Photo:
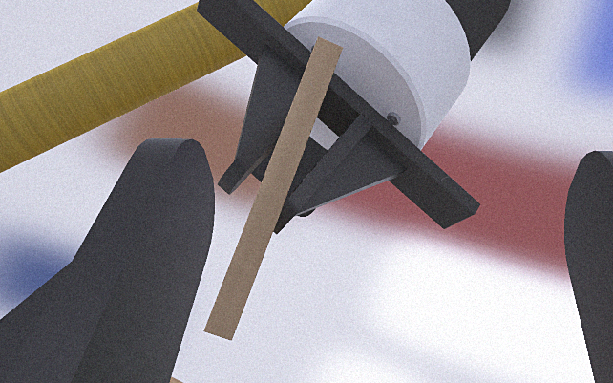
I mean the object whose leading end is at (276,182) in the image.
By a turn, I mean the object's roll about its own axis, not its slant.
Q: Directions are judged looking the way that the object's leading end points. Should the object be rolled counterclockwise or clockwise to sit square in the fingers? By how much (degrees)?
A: 19.8° counterclockwise

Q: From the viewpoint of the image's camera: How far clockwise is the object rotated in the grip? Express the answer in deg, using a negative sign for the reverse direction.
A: -19.8

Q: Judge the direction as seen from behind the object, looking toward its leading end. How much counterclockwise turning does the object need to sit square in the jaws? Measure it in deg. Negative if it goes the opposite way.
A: 19.8

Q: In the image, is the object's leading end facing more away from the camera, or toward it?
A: Toward

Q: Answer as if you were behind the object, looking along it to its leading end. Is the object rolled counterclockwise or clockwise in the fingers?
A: Clockwise
